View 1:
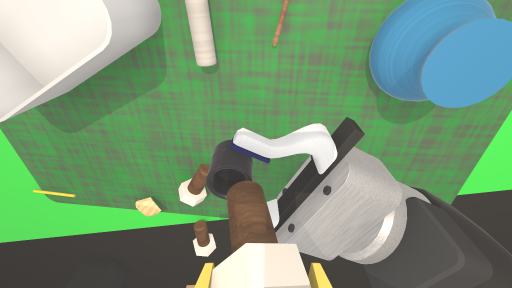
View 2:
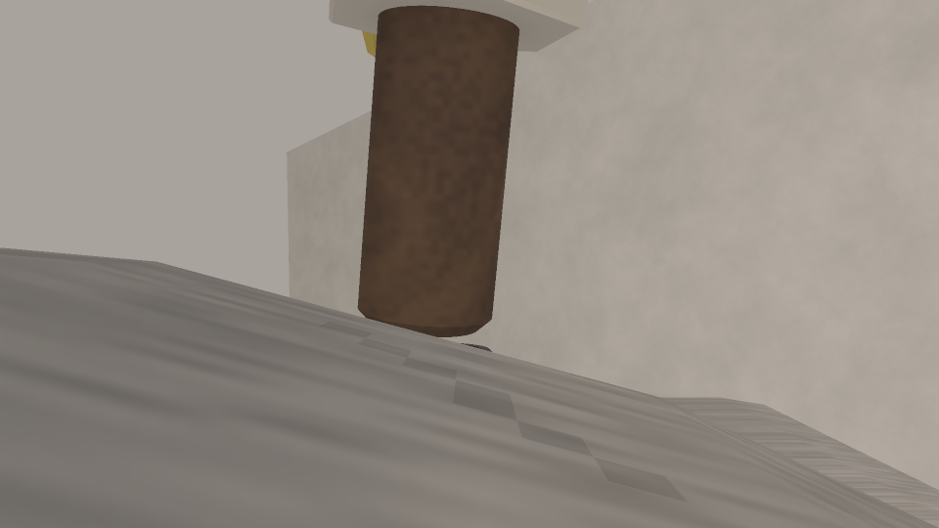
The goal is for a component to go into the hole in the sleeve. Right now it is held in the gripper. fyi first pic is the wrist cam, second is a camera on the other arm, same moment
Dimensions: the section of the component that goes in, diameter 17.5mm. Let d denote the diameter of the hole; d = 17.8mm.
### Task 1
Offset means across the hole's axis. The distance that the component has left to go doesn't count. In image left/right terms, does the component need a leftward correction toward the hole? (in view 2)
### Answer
Yes
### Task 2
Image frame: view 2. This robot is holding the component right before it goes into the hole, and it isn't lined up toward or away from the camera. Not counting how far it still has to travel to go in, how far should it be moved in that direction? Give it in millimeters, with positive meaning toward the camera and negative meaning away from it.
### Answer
-8 mm
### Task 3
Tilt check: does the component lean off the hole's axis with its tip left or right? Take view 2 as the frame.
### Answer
left
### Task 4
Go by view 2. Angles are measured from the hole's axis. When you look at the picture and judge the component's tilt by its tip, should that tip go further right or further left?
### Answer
The tip should go further right.
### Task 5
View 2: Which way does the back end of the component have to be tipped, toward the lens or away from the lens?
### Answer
Away from the lens
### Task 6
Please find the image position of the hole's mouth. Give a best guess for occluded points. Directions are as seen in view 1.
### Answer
(229, 184)
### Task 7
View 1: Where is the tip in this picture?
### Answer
(244, 192)
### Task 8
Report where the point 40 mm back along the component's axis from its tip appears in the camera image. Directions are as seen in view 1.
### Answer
(260, 275)
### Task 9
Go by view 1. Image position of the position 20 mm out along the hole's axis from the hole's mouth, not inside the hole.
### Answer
(224, 217)
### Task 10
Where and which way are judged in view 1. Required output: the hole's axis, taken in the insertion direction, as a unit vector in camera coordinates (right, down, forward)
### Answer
[0.00, -0.55, 0.84]
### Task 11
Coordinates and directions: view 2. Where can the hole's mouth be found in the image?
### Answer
(412, 349)
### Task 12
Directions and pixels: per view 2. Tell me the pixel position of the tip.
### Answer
(424, 323)
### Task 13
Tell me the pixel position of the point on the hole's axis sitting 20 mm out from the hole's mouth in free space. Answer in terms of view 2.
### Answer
(412, 208)
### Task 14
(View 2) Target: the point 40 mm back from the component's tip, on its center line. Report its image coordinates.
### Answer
(450, 6)
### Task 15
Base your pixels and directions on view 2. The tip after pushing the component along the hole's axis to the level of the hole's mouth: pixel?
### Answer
(424, 355)
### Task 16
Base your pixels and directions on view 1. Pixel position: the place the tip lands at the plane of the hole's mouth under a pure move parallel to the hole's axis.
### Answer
(245, 186)
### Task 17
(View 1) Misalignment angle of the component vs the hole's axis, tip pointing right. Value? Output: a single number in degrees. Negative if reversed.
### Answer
-10
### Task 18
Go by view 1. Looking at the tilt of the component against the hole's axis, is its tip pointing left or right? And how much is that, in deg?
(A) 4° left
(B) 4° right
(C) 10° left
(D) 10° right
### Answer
C
